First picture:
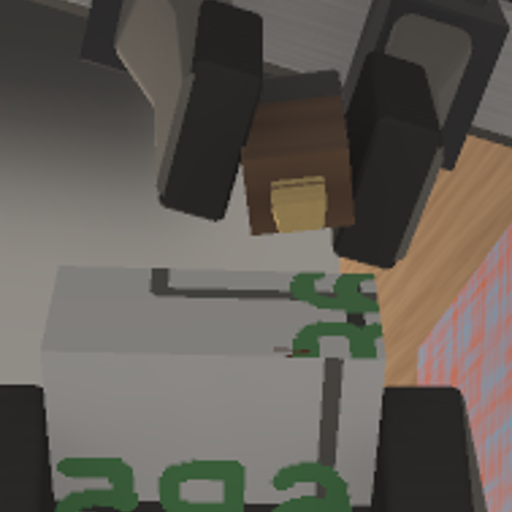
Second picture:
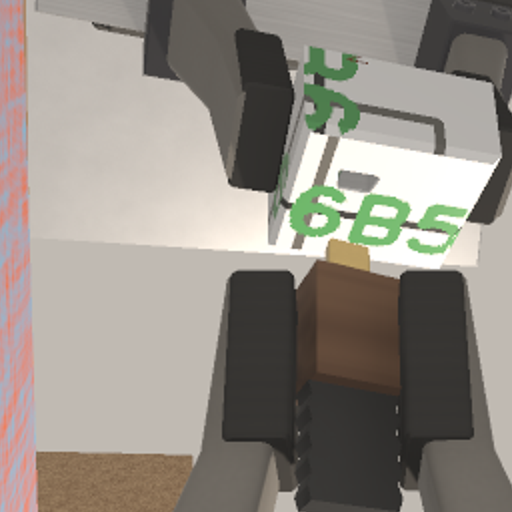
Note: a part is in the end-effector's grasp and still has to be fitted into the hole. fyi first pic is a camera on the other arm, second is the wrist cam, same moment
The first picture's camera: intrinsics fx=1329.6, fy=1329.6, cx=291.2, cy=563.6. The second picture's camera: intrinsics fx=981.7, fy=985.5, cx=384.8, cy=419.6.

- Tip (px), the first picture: (300, 217)
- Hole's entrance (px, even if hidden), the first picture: (266, 350)
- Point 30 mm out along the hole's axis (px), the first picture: (264, 212)
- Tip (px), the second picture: (345, 248)
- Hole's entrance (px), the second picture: (356, 182)
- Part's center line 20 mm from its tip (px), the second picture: (347, 378)
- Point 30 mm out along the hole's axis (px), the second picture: (362, 351)
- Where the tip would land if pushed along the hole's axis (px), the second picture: (342, 151)
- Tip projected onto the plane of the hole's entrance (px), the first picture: (305, 300)
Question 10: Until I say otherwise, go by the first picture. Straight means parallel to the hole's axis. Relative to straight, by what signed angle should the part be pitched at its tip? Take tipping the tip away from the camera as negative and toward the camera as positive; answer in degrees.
-2.2°
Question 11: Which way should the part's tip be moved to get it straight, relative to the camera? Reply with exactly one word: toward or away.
away
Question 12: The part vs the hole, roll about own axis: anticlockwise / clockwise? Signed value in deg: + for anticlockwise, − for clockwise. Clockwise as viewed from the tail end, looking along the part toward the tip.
-8.4
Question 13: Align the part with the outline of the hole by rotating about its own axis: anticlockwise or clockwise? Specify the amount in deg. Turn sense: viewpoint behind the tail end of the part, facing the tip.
8.4 degrees anticlockwise
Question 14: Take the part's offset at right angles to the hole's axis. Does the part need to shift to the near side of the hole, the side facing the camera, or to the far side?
far
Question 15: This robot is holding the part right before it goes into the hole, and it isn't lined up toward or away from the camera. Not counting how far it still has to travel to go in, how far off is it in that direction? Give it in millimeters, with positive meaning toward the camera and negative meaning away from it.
+6 mm
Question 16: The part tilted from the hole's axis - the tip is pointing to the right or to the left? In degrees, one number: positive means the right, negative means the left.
-0.1
